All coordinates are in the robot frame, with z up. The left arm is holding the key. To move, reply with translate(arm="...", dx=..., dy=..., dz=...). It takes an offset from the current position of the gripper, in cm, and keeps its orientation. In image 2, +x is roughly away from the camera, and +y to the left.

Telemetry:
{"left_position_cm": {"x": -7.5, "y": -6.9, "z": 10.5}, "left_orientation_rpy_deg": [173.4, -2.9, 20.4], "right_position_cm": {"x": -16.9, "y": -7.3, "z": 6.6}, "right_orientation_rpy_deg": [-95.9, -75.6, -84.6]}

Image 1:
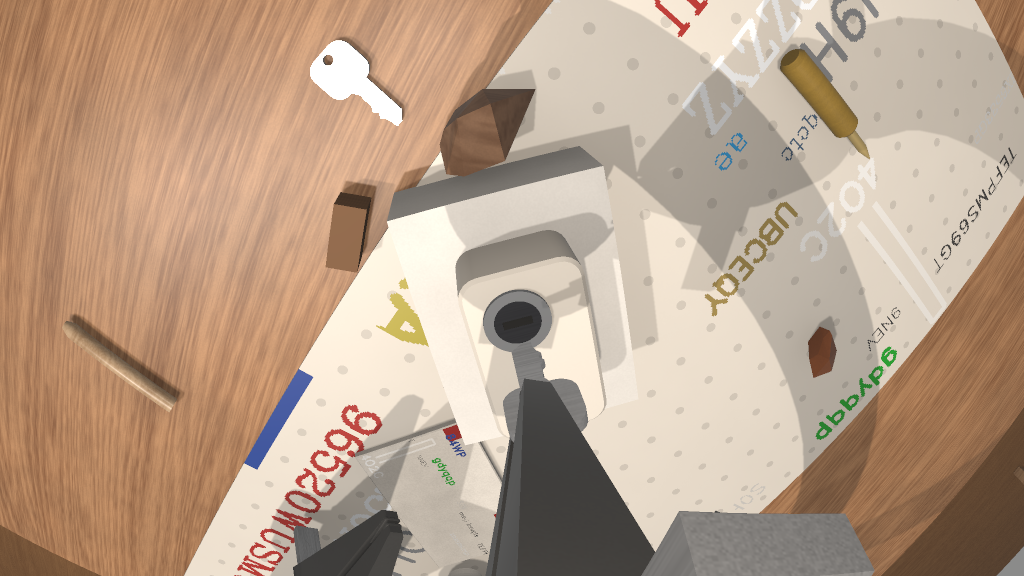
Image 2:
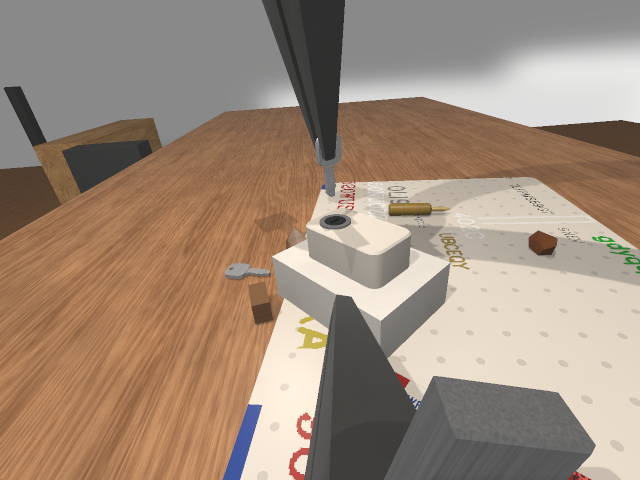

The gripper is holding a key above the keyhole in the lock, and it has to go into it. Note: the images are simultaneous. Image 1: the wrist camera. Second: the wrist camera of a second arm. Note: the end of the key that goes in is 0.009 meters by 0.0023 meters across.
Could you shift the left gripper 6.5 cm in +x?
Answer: translate(arm="left", dx=6.5, dy=0.0, dz=0.0)
